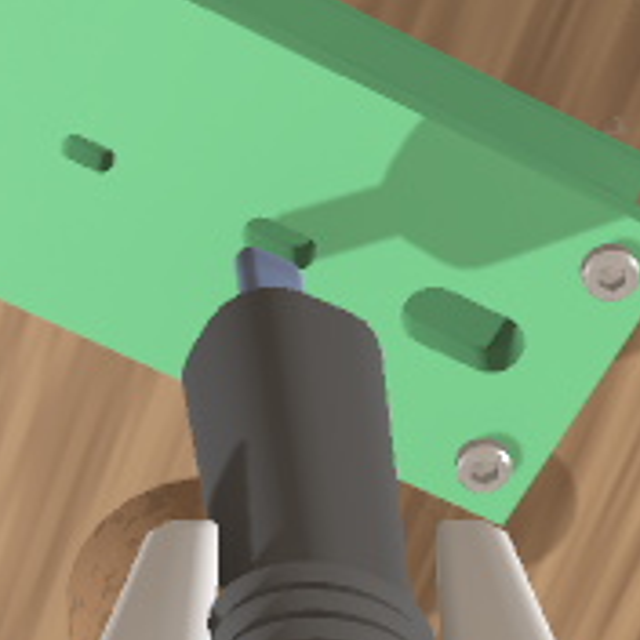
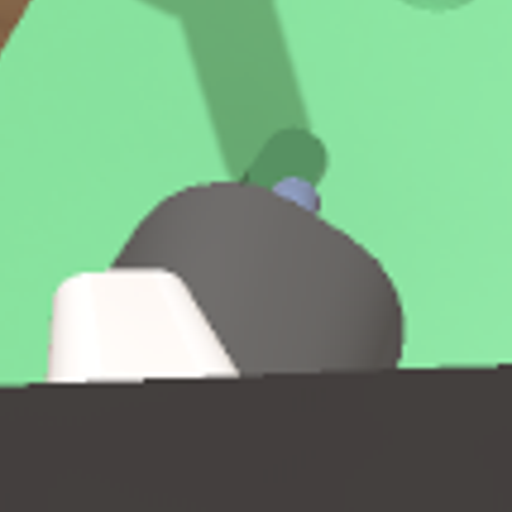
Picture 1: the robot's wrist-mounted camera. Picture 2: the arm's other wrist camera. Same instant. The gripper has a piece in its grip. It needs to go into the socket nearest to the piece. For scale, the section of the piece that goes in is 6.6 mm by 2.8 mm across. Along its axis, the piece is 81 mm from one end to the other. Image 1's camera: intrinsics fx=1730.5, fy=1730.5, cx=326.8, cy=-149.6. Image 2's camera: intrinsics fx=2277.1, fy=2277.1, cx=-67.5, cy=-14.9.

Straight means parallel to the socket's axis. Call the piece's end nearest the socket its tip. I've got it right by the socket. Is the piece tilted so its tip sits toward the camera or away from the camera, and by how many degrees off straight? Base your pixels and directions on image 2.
Tip away from the camera, 6°
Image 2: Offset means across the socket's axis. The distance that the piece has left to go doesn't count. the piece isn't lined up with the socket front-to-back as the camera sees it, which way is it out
back, away from the camera
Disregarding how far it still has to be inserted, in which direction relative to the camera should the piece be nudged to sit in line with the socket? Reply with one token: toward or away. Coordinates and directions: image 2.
toward
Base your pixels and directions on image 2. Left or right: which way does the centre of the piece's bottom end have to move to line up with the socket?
Left
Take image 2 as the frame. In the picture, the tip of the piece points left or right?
left
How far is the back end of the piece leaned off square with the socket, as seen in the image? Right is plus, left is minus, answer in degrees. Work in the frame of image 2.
2°
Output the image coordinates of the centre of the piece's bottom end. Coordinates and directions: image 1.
[267, 266]
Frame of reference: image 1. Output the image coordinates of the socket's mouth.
[279, 243]
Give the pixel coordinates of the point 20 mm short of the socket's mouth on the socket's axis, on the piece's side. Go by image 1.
[282, 365]
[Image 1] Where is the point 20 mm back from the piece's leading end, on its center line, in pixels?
[288, 407]
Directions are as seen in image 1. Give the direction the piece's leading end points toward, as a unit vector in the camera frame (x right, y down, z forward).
[-0.12, -0.35, 0.93]
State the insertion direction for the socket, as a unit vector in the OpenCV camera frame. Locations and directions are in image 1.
[-0.04, -0.28, 0.96]
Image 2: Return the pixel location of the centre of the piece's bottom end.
[277, 225]
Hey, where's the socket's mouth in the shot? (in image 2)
[279, 182]
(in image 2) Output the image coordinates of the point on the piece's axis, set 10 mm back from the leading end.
[252, 297]
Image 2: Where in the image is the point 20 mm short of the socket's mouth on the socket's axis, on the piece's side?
[196, 353]
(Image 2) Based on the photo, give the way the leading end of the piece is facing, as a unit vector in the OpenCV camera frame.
[0.27, -0.28, 0.92]
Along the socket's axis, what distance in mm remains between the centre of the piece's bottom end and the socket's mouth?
3.1 mm
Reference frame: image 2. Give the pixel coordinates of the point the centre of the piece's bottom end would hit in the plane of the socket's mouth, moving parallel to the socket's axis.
[289, 201]
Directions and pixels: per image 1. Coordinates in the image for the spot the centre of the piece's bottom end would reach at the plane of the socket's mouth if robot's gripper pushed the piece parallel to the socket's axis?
[267, 249]
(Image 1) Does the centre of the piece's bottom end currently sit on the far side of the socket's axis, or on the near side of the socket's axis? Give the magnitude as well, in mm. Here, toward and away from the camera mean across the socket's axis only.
Far side, 0.6 mm
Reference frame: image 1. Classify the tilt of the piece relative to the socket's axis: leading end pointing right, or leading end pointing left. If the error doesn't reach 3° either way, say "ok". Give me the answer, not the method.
Left
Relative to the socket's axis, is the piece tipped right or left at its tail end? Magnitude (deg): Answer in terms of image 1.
Right, 4°
